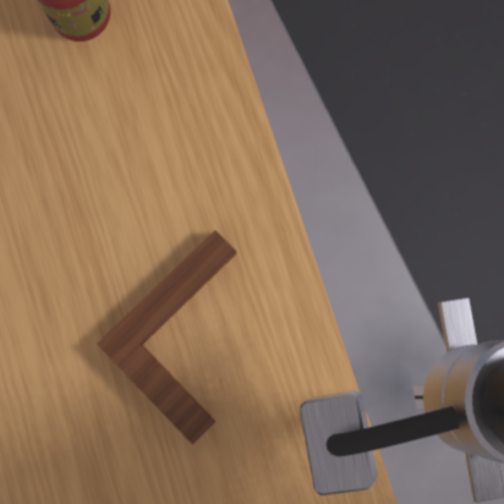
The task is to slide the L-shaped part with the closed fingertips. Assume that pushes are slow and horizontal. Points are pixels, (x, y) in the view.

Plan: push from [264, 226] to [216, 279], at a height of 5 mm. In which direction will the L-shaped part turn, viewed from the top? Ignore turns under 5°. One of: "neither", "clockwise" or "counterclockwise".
neither
